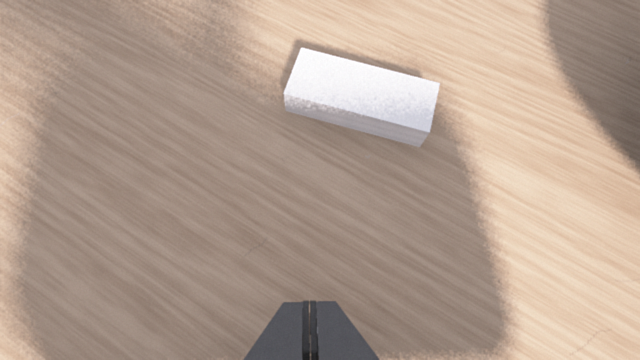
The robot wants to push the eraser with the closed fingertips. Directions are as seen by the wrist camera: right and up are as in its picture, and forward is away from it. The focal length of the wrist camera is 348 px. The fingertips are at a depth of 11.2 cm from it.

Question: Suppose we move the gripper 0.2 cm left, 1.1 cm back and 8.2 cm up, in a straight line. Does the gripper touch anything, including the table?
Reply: No

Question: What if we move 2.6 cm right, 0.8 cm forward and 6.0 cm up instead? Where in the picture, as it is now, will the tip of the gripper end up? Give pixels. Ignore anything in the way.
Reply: (387, 130)

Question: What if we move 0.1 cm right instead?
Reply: (311, 314)

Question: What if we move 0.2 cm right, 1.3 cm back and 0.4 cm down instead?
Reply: (313, 345)

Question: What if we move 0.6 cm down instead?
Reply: (309, 334)
